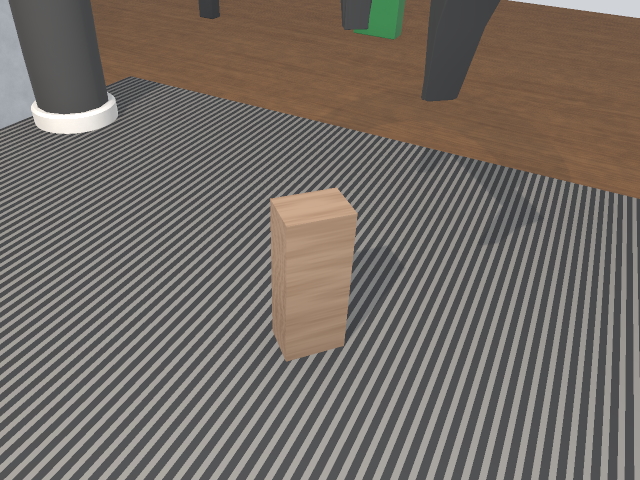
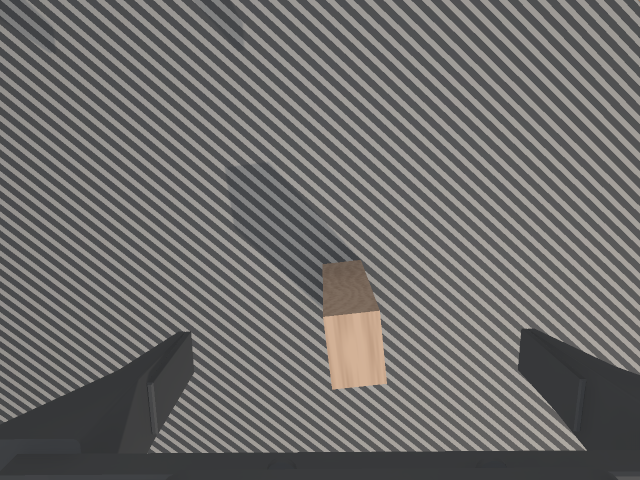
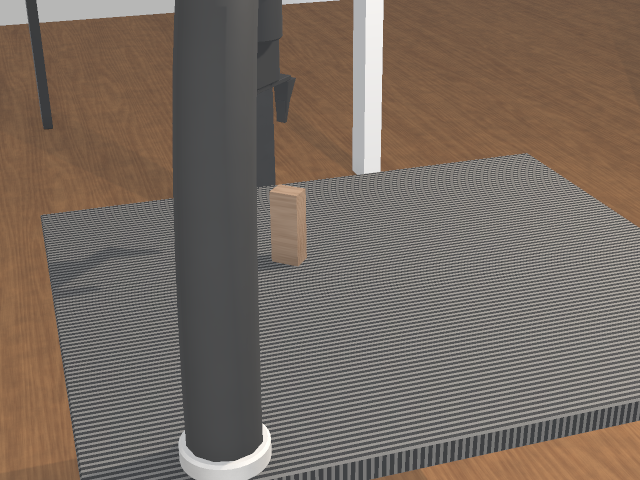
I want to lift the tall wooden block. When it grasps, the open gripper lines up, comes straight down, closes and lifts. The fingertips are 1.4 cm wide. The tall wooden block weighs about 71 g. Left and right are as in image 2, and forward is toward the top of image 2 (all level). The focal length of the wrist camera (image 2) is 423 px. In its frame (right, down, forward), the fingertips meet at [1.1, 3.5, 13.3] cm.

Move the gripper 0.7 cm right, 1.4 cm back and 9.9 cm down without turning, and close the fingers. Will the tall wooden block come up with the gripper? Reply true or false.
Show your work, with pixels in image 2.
Open fingertips: [260, 294] and [446, 292]
Their height above the table: 8.1 cm
Way in: clear.
The fingers overlap it by 2.3 cm from their tips.
Width at the pads: 2.8 cm
Once gripped, the pads press on it head-on.
Weight: about 71 g
Center of mass: [349, 313], 1.9 cm horizontally from the middle of where it's gripped
The pads can hold that.
Answer: true

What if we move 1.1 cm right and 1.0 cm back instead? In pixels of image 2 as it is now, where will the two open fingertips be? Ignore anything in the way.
[228, 380] and [549, 377]

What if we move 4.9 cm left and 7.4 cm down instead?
[137, 282] and [347, 280]
